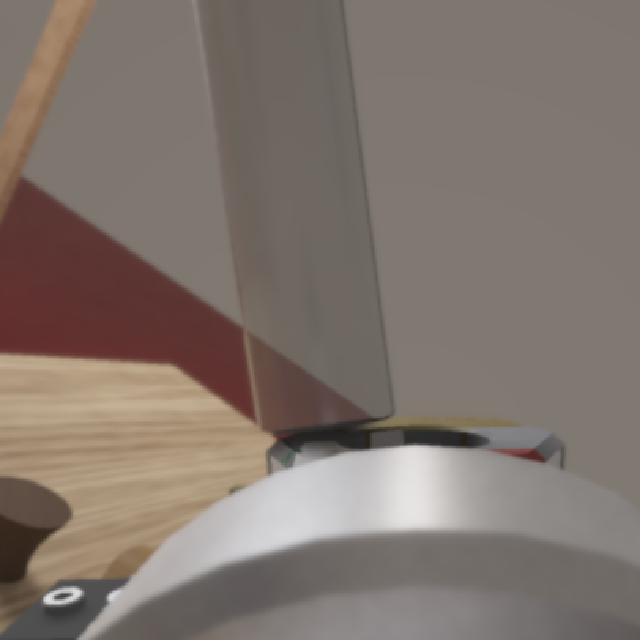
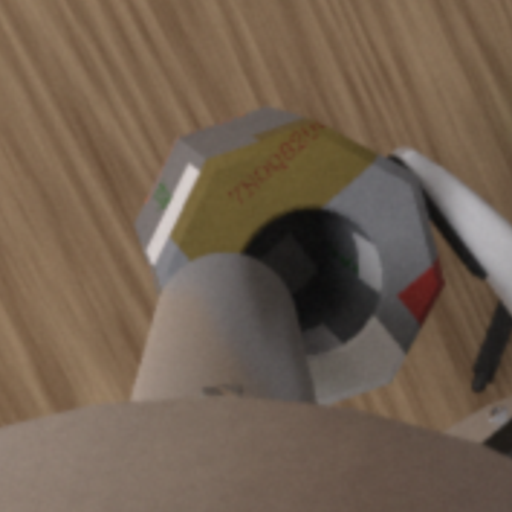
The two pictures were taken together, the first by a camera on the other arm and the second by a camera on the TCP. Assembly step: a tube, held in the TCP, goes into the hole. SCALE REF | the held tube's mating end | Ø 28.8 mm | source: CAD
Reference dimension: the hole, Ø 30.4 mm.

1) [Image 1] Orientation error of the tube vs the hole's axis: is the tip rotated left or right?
right
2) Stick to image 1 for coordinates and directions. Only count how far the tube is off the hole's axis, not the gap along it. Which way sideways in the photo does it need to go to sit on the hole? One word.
right
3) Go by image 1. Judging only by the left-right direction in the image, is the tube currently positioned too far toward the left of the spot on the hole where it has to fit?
Yes
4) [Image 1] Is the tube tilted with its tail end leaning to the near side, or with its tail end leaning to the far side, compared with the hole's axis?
far side
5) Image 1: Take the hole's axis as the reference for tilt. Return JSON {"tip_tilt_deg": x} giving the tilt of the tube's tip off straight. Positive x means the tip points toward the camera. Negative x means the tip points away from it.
{"tip_tilt_deg": 5.4}
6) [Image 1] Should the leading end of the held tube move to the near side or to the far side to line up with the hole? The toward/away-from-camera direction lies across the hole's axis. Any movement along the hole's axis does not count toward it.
near side
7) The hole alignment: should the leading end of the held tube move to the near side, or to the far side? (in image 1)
near side
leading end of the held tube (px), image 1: [328, 425]
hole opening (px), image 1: [415, 437]
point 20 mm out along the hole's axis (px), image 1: [413, 337]
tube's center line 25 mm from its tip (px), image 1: [311, 305]
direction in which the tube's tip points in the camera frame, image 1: [0.12, 0.98, 0.14]
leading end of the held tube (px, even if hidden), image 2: [225, 322]
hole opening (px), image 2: [310, 283]
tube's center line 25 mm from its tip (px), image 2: [225, 350]
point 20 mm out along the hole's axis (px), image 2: [330, 302]
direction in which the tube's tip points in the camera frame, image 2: [0.02, -0.30, 0.95]
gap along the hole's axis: 2 mm
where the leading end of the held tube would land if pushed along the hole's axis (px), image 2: [224, 320]
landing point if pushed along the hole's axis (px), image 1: [328, 434]
